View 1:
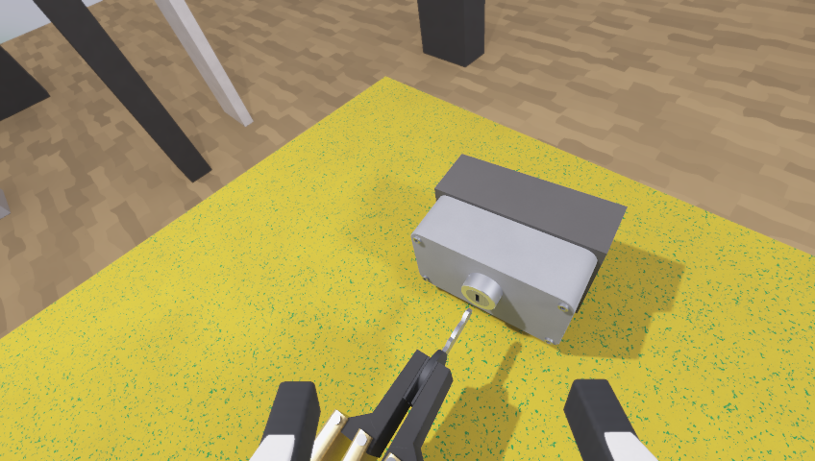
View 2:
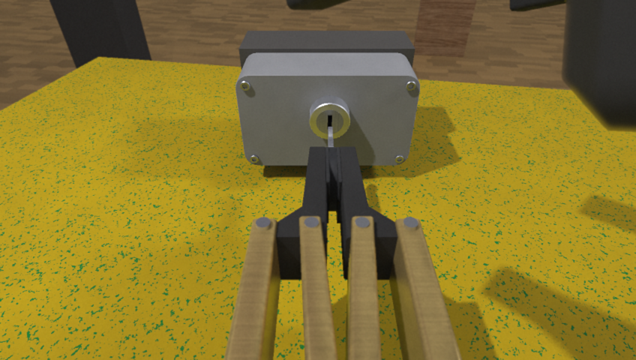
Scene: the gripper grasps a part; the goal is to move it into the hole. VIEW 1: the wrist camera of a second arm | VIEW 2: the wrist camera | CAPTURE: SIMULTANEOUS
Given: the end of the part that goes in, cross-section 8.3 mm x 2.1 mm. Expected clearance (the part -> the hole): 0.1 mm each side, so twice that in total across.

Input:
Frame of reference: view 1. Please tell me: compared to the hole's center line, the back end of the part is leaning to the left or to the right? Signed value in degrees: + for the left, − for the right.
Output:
0
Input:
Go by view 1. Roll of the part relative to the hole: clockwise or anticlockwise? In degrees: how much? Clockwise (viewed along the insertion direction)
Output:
0 degrees
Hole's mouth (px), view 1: (477, 298)
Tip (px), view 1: (470, 309)
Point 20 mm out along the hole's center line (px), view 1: (459, 327)
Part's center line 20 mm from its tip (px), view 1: (451, 340)
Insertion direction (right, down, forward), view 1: [0.55, -0.71, 0.43]
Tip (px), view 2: (330, 130)
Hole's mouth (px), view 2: (329, 122)
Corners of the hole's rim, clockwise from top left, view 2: (327, 114), (332, 114), (331, 129), (327, 129)
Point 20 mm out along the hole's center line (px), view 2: (330, 142)
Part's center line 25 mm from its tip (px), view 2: (331, 158)
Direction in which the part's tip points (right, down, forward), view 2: [0.00, -0.61, 0.79]
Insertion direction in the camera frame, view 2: [0.00, -0.61, 0.79]
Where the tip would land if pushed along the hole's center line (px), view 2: (329, 122)
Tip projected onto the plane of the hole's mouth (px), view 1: (477, 298)
